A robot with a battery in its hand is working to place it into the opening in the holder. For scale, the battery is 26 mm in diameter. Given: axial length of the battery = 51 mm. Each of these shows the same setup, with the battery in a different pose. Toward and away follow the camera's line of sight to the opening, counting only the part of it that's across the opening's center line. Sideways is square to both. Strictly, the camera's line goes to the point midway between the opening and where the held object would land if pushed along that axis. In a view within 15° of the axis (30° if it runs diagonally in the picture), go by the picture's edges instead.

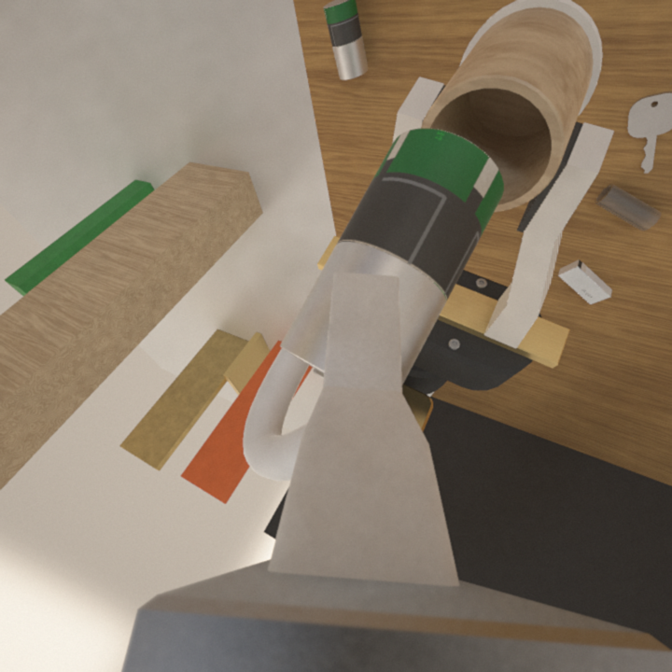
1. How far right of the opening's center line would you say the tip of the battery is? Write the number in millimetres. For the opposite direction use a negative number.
-5.3
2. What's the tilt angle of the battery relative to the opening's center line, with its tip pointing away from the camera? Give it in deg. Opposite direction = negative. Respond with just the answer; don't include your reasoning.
-22

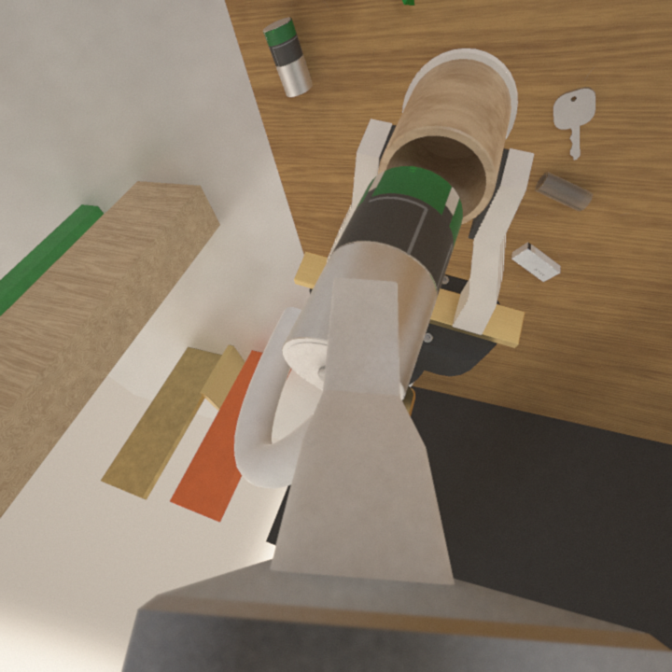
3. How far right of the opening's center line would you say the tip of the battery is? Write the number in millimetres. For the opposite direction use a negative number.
-3.1
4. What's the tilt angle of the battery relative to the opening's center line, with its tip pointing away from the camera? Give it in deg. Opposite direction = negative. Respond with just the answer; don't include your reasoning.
0

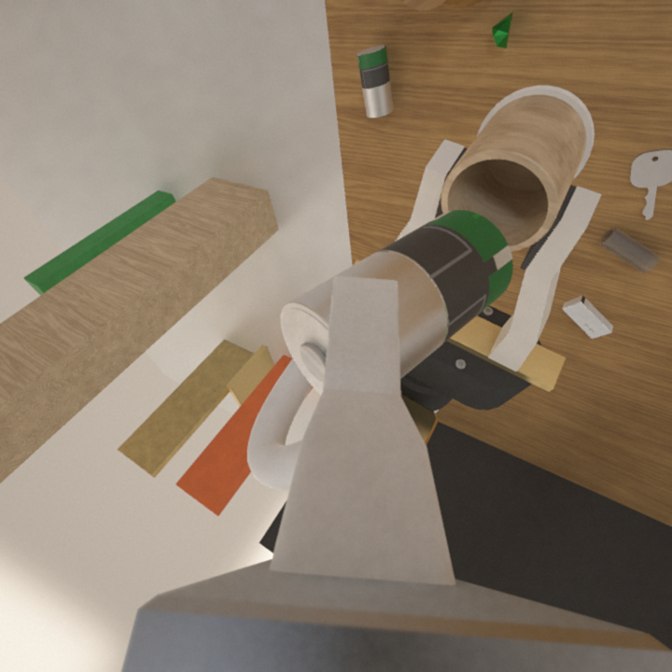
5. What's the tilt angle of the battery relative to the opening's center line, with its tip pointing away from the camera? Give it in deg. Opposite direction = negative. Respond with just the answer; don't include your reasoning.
4

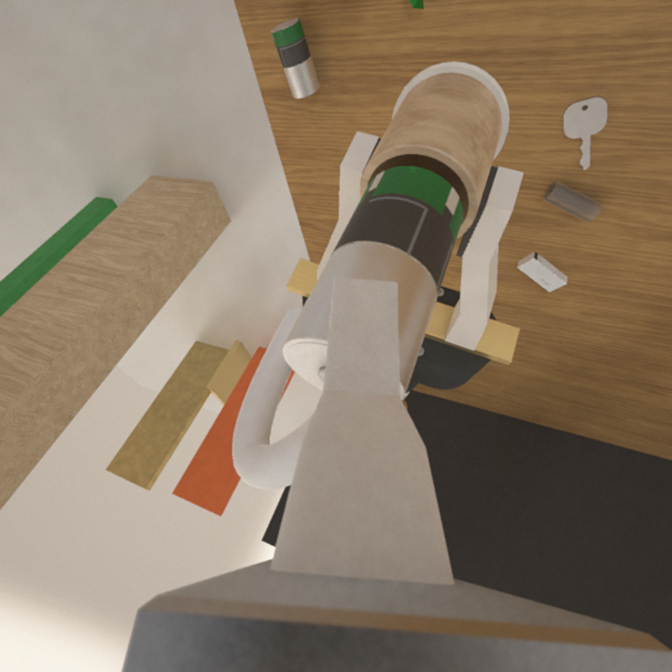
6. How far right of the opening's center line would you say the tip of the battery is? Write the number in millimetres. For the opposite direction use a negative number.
0.0
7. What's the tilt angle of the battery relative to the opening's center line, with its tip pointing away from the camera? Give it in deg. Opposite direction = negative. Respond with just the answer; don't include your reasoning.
0

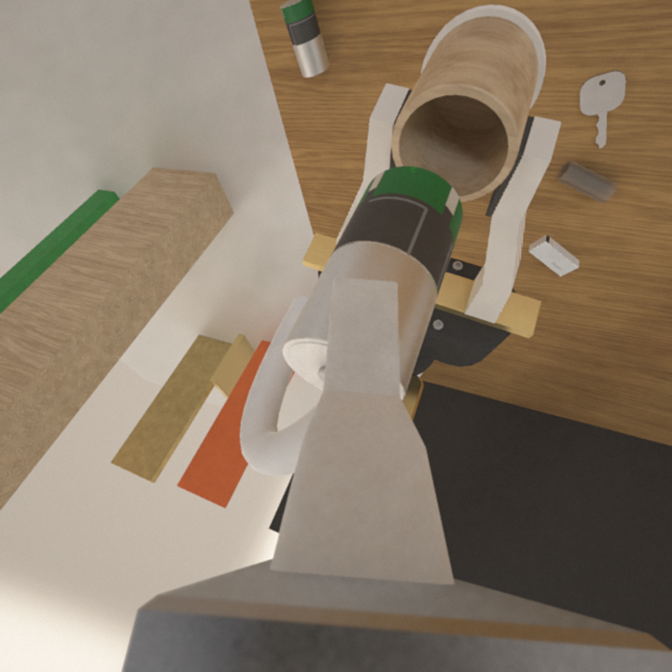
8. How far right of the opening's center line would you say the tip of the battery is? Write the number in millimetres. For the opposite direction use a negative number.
-3.3
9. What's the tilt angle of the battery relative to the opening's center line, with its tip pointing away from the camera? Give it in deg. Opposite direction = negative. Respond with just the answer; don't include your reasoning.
1

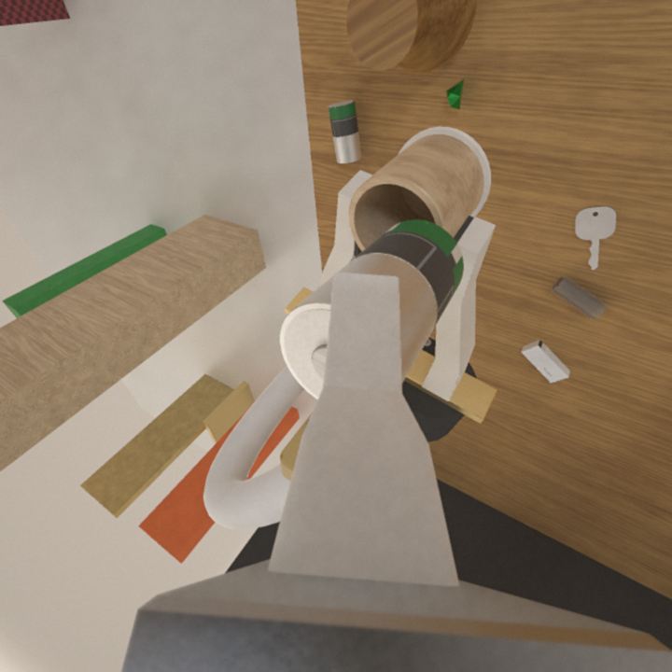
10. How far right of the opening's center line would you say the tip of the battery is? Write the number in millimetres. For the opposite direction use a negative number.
12.1
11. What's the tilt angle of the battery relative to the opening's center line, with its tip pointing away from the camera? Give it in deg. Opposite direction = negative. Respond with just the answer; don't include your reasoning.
12

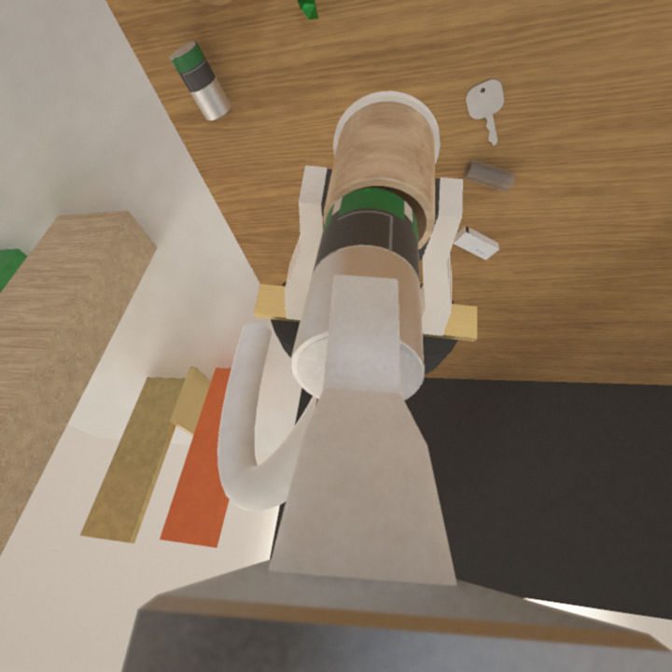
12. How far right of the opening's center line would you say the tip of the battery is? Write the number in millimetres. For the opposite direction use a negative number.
-1.9
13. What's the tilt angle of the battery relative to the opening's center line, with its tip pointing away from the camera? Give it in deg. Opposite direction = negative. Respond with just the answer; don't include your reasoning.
13
